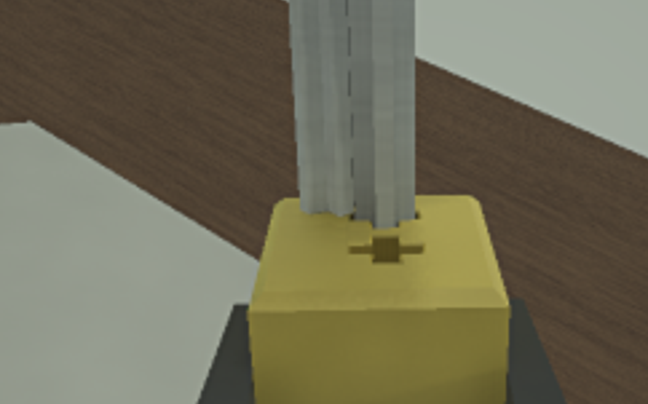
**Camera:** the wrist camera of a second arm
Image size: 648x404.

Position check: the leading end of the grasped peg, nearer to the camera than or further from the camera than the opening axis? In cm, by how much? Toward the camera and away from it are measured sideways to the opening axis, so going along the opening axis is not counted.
further, 1.5 cm

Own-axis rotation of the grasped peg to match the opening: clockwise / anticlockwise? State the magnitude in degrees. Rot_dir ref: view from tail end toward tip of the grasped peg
clockwise, 29°

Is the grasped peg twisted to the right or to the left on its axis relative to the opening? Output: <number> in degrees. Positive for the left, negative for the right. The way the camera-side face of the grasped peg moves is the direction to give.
-29

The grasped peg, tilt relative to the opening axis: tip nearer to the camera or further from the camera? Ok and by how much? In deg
nearer, 3°

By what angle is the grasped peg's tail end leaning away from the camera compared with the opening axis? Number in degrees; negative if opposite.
+3

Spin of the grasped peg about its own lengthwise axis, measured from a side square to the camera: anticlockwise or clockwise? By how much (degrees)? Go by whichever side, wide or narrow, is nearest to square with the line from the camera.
anticlockwise, 27°
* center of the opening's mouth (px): (386, 247)
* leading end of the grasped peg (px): (331, 209)
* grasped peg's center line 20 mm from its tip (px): (326, 83)
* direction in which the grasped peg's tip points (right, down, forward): [0.02, 0.91, 0.42]

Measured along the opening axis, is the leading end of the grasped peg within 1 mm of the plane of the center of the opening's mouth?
yes
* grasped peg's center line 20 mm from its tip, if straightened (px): (326, 84)
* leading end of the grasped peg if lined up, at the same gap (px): (386, 242)
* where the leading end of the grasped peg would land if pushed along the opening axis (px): (331, 214)
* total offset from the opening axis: 1.7 cm
